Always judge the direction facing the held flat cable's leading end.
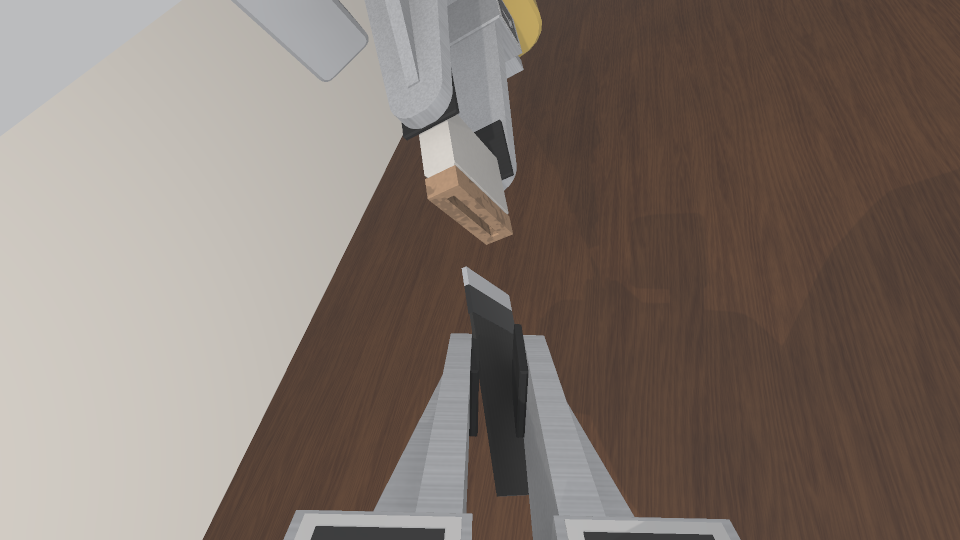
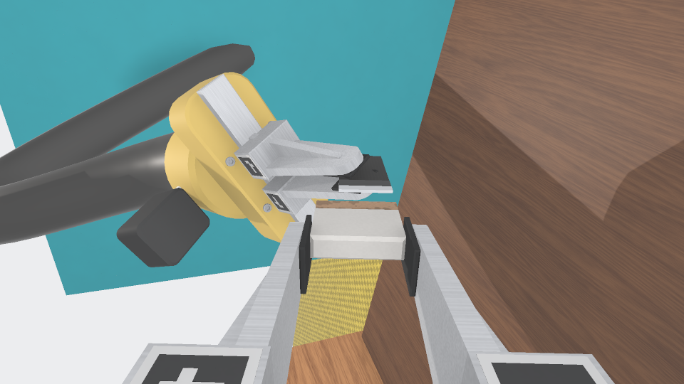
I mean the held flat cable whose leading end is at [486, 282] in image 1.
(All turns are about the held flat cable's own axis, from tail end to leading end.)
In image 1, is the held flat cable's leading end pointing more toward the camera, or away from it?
Away
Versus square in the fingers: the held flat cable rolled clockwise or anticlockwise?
Clockwise
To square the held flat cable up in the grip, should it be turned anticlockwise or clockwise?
Anticlockwise
